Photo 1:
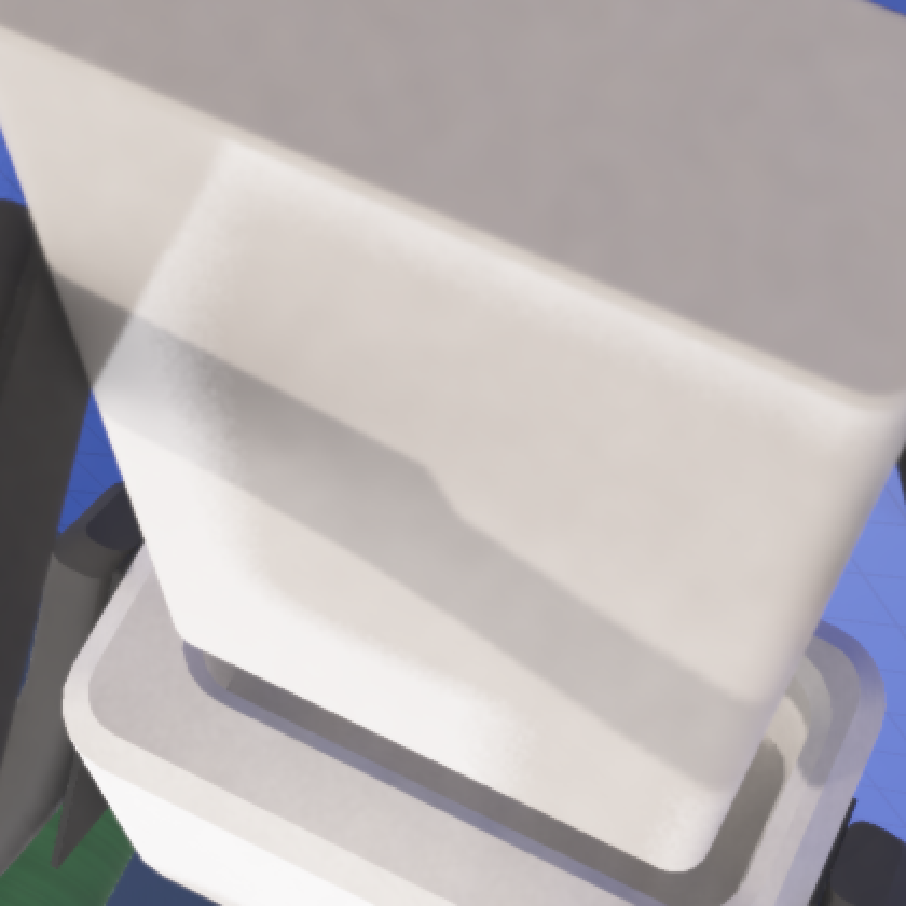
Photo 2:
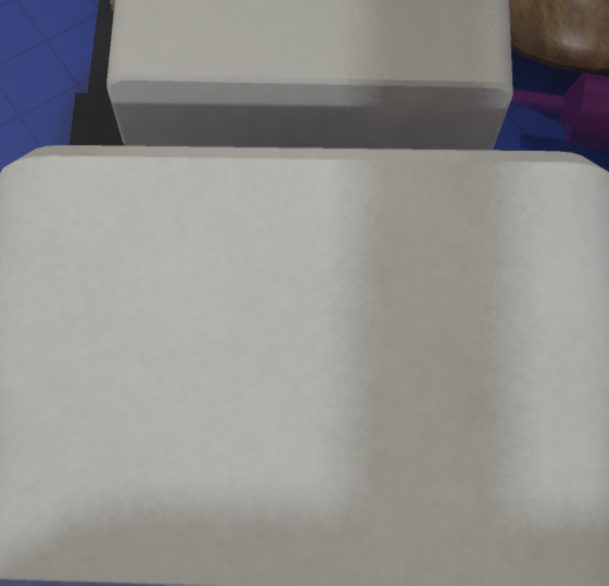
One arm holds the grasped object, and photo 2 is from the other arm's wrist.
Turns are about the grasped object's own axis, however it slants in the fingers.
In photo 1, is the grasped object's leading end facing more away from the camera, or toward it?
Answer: Away
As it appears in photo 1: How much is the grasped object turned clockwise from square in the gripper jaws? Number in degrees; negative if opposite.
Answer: 25
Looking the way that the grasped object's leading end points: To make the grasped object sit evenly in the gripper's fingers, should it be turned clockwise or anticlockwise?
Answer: Anticlockwise
